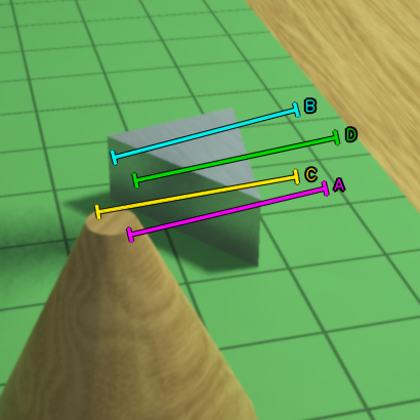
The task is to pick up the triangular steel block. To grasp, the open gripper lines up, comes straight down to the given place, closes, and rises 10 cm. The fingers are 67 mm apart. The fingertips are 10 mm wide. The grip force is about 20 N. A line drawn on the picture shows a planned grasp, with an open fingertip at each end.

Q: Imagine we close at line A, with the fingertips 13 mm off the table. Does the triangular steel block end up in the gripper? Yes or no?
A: Yes
